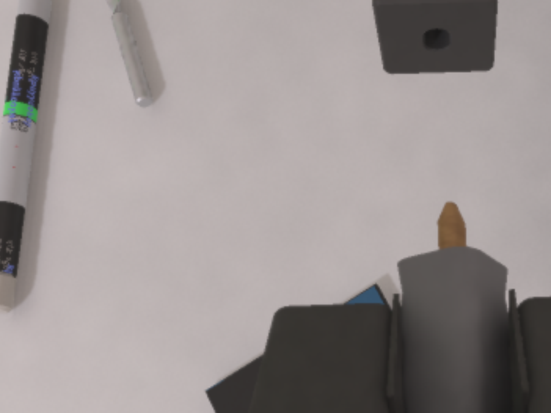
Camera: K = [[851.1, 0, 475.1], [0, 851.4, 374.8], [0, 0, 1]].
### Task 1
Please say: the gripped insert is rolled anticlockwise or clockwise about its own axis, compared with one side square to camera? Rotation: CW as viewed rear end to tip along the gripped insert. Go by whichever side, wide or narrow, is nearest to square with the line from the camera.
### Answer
anticlockwise

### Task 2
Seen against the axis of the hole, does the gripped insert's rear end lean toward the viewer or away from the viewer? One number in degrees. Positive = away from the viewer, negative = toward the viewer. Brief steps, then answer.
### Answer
If it were straight, the gripped insert would be seen about 68° from end-on
It's seen about 66° from end-on
Its rear end leans 68 - 66 = 2° toward the viewer, so its tip points away from the viewer
Answer: -2

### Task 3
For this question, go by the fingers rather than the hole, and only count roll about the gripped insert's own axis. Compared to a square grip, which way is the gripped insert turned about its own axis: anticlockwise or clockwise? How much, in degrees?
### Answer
anticlockwise, 29°

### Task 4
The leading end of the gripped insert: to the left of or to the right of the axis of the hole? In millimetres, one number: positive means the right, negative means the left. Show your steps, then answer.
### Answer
Tip at [450, 204], hole at [437, 40]
Gap along the axis ≈ 22.6 mm
Pushed straight in, it lands at [444, 37]
Its miss has a component of 7.5 px to the right
Scale that way ≈ 7.76 px/mm
Offset = 7.5 / 7.76 = 1.0 mm
Answer: +1.0

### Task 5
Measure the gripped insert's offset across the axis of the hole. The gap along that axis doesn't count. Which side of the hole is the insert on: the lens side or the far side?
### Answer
the lens side

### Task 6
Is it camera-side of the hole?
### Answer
Yes.

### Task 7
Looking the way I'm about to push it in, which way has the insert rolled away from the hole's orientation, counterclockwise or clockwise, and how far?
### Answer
Counterclockwise, 29°.

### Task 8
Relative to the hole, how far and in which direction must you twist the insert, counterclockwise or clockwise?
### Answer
Twist it 29° clockwise.

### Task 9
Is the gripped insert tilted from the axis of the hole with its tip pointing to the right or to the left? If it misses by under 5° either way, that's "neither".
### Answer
neither
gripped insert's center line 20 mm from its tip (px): [457, 361]
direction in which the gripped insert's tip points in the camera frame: [-0.04, -0.97, 0.22]
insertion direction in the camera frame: [-0.04, -0.98, 0.18]
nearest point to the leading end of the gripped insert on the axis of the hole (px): [443, 206]
